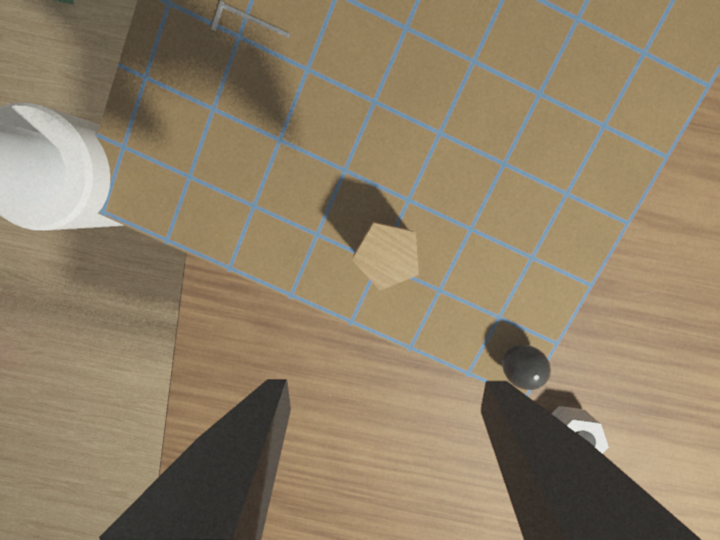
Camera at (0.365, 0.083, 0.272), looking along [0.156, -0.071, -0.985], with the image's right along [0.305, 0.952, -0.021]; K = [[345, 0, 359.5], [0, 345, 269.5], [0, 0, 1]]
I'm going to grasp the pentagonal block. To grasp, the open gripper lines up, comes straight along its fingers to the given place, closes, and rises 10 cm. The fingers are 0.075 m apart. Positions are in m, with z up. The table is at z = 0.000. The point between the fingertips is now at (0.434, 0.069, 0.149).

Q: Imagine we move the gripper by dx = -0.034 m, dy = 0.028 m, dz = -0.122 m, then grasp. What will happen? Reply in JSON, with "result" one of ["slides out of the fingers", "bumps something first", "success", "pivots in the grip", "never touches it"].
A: {"result": "success"}

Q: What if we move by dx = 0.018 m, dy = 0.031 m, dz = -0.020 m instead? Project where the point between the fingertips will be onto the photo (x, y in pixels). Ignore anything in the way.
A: (460, 387)

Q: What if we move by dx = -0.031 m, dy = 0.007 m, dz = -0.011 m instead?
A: (378, 308)

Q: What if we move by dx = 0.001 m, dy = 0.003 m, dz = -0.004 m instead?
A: (394, 389)

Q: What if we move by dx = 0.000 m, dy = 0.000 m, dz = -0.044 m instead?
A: (380, 349)

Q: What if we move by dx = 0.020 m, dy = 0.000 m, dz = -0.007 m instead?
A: (398, 427)

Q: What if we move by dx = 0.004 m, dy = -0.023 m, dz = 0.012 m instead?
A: (329, 438)

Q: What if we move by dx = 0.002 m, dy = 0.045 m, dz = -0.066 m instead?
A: (456, 315)

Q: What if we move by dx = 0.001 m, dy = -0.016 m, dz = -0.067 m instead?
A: (353, 342)
